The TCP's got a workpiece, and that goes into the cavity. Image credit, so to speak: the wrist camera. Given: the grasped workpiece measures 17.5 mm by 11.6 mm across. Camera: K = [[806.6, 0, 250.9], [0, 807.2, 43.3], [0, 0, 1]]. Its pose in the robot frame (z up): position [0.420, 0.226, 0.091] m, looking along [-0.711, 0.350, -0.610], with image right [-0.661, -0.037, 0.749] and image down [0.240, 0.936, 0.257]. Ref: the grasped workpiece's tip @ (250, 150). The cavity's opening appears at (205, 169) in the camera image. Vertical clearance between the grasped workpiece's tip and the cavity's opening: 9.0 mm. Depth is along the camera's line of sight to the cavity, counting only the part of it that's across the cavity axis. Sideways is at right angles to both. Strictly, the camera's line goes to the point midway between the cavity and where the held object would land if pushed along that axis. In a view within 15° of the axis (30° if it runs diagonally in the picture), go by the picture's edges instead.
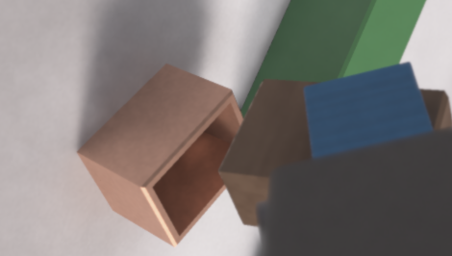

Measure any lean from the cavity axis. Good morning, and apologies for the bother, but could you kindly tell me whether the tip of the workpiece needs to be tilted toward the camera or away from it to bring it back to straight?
Away
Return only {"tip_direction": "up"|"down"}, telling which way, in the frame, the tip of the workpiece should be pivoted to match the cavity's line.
{"tip_direction": "up"}
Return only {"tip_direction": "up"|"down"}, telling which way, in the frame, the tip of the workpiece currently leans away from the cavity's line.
{"tip_direction": "down"}
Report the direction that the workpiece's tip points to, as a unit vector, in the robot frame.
[0.27, 0.15, -0.95]
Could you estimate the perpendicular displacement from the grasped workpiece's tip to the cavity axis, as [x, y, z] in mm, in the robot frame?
[0.0, 6.7, 0.0]
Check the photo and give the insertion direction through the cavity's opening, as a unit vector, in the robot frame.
[0.00, 0.00, -1.00]
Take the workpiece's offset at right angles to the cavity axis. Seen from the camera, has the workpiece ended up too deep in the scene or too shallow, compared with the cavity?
Too shallow
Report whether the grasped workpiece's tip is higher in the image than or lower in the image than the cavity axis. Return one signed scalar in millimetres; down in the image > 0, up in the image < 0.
-5.4
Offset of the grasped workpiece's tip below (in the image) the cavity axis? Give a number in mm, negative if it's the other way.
-5.4
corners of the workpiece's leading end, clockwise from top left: (260, 84), (278, 132), (239, 218), (218, 170)
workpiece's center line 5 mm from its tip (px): (282, 153)
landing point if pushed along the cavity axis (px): (205, 129)
